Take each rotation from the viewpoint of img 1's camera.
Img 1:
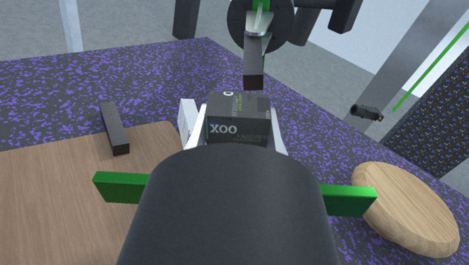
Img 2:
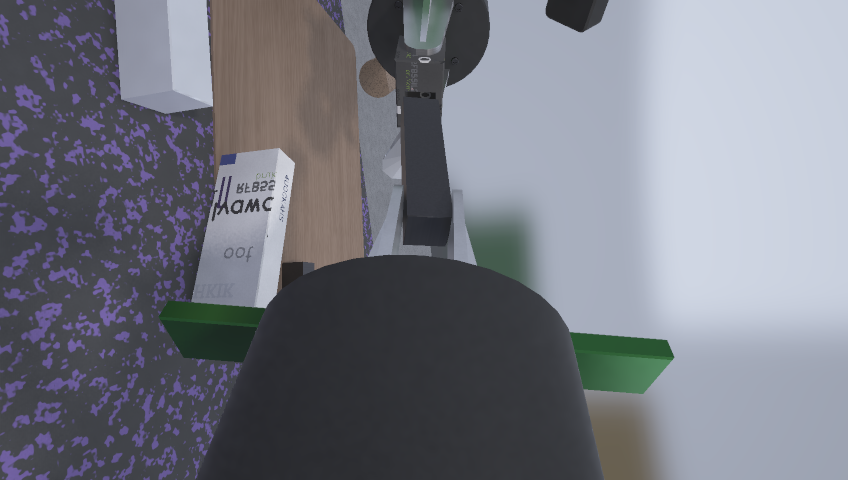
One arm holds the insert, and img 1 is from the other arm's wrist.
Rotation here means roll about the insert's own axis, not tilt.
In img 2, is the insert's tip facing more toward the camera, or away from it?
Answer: away
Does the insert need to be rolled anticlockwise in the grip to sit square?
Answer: no
